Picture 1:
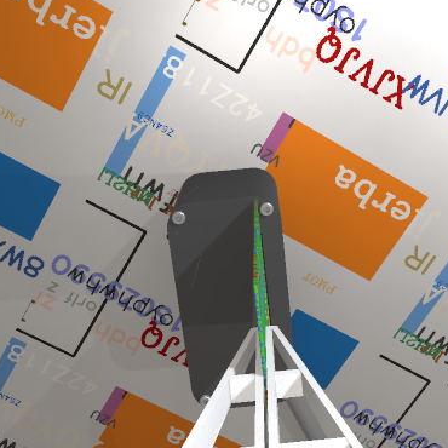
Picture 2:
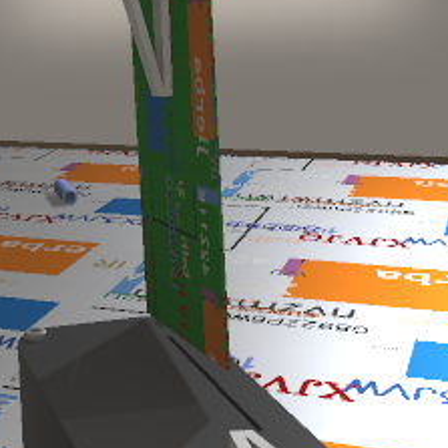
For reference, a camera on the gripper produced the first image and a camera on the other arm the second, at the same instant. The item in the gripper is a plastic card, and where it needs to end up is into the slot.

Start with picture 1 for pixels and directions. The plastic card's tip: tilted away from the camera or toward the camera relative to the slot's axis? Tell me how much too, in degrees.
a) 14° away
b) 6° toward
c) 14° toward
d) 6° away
d
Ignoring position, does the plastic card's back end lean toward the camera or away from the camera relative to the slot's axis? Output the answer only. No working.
toward
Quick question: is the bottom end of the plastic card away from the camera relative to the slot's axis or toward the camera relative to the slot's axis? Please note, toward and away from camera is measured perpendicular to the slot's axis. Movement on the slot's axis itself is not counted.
toward
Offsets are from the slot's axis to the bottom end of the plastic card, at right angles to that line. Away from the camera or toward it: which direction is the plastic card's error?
Toward the camera.
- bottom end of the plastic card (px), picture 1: (262, 264)
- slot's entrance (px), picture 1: (266, 294)
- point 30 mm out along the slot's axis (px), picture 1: (268, 335)
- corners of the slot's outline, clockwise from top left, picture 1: (259, 236), (262, 236), (274, 349), (271, 349)
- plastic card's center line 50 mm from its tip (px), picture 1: (264, 322)
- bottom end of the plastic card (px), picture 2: (184, 339)
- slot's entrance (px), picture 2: (210, 378)
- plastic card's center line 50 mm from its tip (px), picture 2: (172, 126)
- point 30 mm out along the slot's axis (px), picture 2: (207, 247)
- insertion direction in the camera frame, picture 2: [0.05, 0.99, 0.16]
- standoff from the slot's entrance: 4 mm
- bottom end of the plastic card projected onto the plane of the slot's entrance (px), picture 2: (184, 354)
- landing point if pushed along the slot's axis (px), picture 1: (262, 260)
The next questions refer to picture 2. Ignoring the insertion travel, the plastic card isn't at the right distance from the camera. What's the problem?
It's too far from the camera.
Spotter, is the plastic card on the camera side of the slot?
No
